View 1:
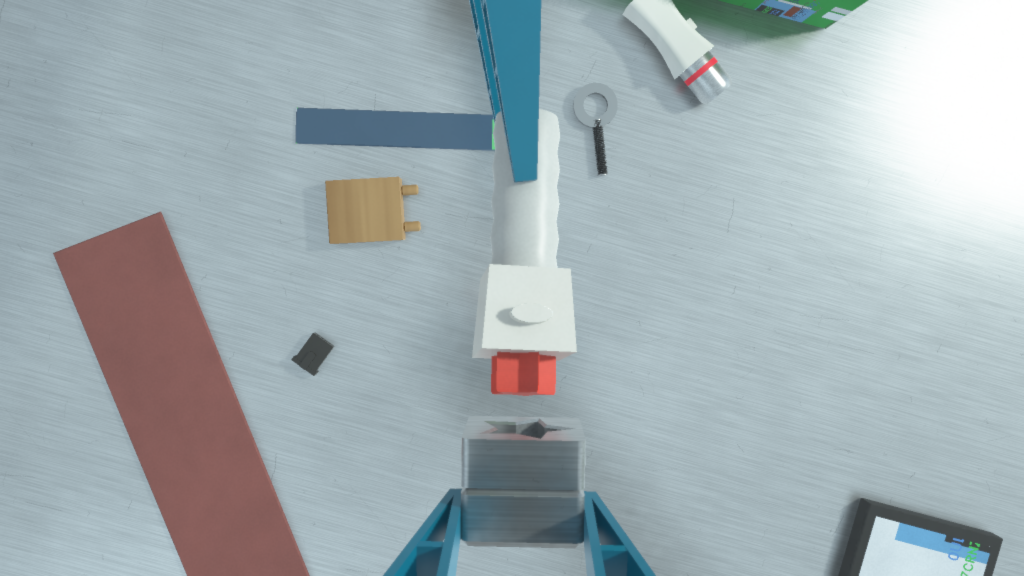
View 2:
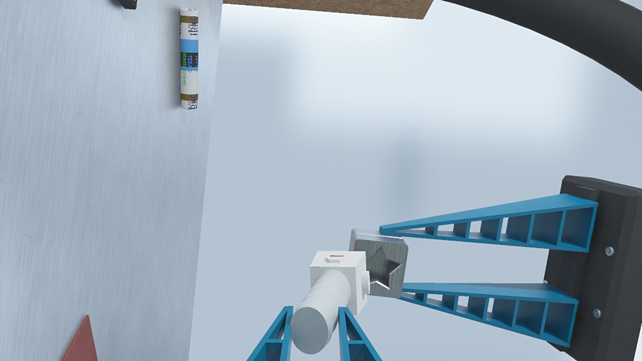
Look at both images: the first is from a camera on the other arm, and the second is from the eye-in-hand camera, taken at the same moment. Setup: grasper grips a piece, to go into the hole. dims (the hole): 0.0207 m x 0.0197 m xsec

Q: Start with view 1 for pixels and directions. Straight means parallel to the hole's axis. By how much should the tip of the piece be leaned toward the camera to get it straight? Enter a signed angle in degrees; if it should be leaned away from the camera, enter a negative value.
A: -13°
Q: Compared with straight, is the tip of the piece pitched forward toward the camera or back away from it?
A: The tip is pitched forward toward the camera.
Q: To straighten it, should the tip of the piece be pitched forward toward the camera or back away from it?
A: The tip should be pitched back away from the camera.
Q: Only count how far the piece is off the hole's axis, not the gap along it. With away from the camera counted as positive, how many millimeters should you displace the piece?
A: -15.8 mm
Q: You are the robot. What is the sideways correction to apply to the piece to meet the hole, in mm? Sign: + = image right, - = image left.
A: +0.7 mm
